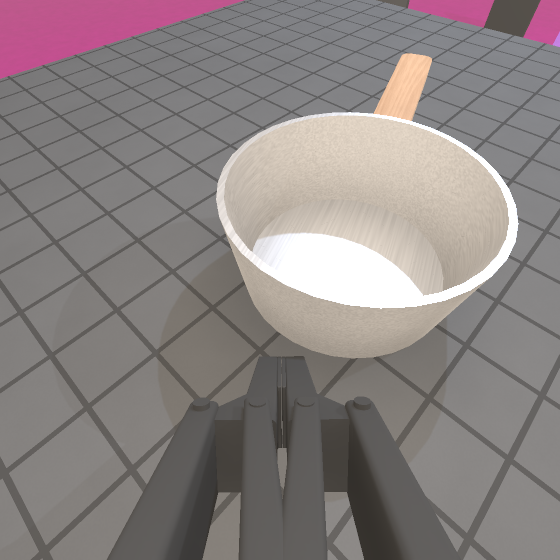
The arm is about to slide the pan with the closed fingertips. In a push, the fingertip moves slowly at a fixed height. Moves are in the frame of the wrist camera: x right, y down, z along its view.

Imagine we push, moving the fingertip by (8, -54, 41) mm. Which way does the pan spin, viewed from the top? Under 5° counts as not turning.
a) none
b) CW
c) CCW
b

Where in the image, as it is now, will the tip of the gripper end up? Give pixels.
(296, 250)

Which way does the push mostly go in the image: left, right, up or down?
up

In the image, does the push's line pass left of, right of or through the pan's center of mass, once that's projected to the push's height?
Left of it

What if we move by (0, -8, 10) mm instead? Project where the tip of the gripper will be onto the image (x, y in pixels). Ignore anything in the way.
(281, 356)

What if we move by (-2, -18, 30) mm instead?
(276, 325)

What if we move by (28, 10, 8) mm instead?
(351, 402)

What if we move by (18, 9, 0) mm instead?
(329, 407)

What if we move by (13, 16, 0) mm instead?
(316, 424)

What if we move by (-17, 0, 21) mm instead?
(242, 368)
